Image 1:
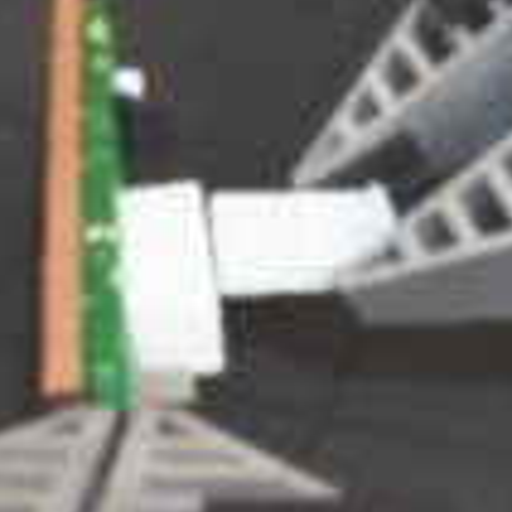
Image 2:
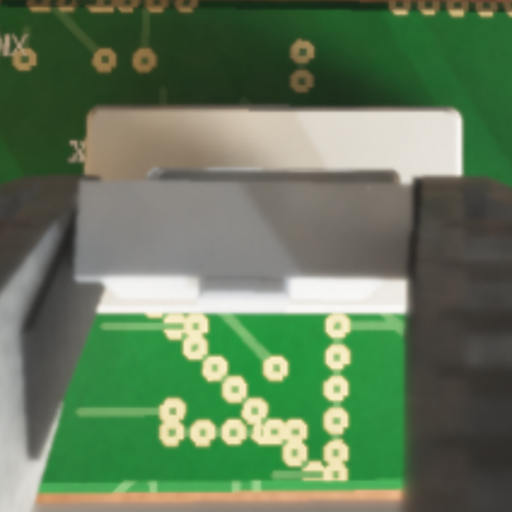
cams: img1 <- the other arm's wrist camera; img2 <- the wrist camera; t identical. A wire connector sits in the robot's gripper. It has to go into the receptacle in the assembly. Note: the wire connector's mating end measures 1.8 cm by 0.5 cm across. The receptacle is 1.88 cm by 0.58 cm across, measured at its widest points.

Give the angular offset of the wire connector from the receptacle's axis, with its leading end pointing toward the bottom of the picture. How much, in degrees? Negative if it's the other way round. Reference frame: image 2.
5.3
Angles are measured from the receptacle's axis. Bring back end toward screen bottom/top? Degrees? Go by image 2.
Toward screen bottom, 5.3°
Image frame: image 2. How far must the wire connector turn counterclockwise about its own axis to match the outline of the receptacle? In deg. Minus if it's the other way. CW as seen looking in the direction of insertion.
0.3
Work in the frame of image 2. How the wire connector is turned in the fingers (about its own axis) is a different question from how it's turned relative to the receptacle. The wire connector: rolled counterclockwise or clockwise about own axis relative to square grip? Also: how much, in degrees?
Counterclockwise, 0.2°
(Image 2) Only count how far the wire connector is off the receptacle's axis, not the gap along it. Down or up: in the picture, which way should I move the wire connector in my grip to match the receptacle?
up
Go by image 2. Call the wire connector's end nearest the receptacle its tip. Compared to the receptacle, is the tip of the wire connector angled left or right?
Left.
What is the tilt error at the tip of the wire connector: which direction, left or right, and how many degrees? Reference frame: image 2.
Left, 2.1°
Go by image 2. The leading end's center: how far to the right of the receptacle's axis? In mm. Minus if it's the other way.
-2.1
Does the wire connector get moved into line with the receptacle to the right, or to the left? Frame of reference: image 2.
right
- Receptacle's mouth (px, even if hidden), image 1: (209, 273)
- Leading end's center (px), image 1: (214, 243)
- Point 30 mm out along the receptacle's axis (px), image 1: (407, 247)
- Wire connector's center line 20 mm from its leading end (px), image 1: (348, 239)
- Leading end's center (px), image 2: (243, 263)
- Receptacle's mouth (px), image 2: (273, 207)
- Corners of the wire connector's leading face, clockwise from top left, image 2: (119, 227), (368, 228), (367, 299), (115, 298)
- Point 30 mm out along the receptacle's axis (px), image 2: (264, 203)
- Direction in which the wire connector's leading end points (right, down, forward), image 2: [-0.12, 0.30, 0.95]
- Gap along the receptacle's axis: 1.3 mm
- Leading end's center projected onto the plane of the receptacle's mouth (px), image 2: (244, 262)
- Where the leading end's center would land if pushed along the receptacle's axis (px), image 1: (205, 244)
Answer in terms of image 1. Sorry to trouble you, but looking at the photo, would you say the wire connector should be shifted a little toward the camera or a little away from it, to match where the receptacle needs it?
away
